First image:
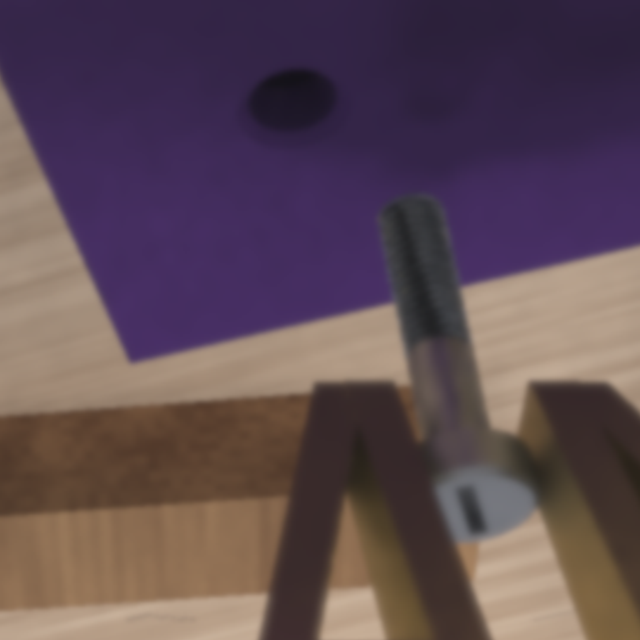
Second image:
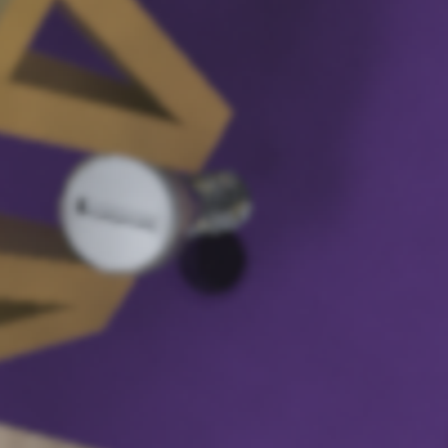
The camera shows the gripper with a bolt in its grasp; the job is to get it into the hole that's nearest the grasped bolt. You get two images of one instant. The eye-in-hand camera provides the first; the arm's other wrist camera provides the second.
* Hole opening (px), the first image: (294, 109)
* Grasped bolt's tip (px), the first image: (410, 212)
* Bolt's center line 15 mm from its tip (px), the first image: (452, 415)
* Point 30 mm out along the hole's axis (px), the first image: (365, 498)
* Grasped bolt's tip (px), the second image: (225, 199)
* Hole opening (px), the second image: (207, 258)
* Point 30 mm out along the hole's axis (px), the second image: (29, 279)
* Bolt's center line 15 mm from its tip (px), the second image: (152, 209)
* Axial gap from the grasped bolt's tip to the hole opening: 0.008 m
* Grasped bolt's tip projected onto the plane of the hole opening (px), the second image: (262, 197)
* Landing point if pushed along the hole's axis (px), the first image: (390, 123)
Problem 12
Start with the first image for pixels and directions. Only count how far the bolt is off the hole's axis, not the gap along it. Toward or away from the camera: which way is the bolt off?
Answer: Away from the camera
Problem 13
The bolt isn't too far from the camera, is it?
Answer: Yes, it is.
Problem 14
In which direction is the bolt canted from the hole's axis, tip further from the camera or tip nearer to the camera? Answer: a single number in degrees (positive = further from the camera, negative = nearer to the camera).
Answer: -3.1
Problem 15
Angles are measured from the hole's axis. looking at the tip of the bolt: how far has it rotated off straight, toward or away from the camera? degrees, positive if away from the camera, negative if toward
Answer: -3.1°
